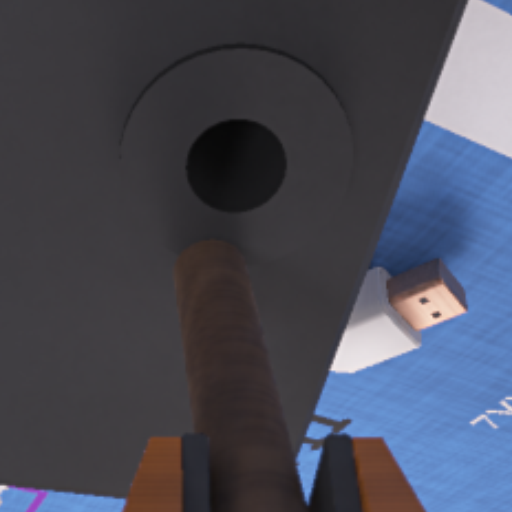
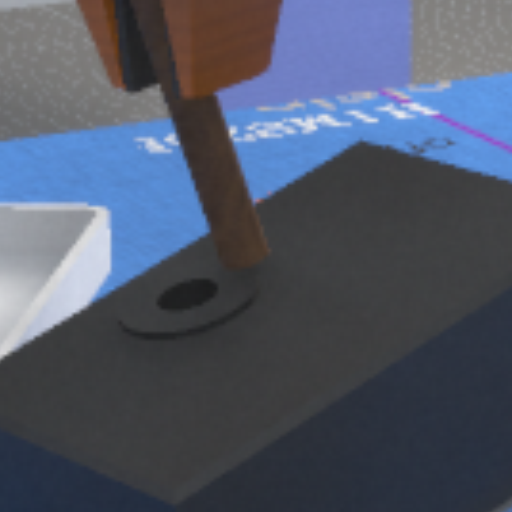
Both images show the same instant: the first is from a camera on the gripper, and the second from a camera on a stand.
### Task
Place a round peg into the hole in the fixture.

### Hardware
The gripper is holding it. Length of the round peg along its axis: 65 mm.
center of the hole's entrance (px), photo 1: (236, 167)
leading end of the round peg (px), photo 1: (210, 272)
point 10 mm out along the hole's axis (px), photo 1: (242, 218)
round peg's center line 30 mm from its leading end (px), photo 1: (249, 477)
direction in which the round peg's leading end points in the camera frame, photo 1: [-0.09, -0.65, 0.76]
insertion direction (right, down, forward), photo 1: [-0.02, -0.65, 0.76]
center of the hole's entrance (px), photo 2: (187, 295)
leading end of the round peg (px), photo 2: (245, 257)
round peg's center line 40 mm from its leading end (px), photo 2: (166, 27)
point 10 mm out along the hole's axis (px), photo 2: (170, 239)
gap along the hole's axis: 0.4 mm
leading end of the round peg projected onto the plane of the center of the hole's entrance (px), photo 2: (245, 259)
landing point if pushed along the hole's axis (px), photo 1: (209, 270)

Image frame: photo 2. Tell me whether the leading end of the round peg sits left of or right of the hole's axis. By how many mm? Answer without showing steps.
right, 10.3 mm

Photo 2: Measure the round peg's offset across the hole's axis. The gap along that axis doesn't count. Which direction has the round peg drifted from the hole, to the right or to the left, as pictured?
It has drifted to the right.

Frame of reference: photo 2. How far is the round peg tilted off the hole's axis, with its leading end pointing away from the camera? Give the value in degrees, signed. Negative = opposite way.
-3.1

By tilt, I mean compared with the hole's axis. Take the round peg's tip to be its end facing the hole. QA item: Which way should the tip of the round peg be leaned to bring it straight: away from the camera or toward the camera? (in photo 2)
The tip should be leaned 3.1° away from the camera.

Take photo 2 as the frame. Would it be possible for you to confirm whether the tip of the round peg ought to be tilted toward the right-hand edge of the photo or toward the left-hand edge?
It ought to be tilted toward the left-hand edge.

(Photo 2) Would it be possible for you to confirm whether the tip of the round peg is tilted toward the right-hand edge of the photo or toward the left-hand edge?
It is tilted toward the right-hand edge.

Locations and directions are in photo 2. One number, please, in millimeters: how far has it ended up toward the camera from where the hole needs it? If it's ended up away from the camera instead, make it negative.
-6.1 mm

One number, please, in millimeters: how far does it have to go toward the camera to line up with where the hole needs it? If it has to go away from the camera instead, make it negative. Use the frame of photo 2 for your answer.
+6.1 mm

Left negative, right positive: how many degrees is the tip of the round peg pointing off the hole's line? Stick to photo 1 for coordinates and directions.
-3.9°

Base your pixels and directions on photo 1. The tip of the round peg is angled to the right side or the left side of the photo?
It is angled to the left side.
